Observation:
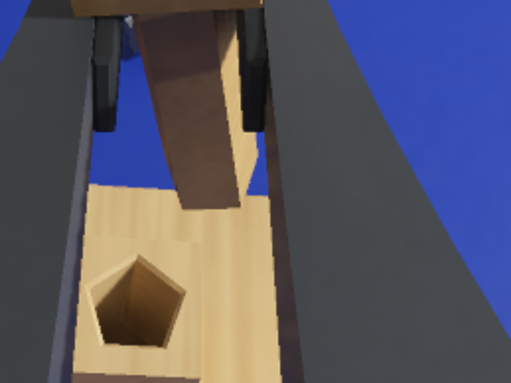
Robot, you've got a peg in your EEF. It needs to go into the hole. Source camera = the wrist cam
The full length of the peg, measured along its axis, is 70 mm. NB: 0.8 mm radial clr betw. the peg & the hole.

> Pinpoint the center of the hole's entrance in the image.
(135,304)

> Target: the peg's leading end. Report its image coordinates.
(211,171)

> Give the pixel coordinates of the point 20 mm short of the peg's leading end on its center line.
(197,91)

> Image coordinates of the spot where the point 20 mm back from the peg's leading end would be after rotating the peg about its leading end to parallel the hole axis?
(237,86)

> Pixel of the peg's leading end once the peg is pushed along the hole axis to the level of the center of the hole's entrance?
(171,304)

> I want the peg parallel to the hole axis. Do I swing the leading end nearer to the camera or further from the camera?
Nearer

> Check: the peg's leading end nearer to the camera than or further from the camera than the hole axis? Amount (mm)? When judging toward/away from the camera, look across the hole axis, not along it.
1.5 mm further

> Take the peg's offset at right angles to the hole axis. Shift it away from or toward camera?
Toward

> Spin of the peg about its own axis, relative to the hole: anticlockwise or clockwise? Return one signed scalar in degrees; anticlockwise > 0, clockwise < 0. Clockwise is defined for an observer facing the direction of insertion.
0

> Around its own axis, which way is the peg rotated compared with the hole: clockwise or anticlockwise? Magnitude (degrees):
0°

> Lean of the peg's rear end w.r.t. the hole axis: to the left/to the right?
Left

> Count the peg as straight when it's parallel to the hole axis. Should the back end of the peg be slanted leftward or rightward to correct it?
It should be slanted rightward.

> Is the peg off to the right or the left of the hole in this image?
The right
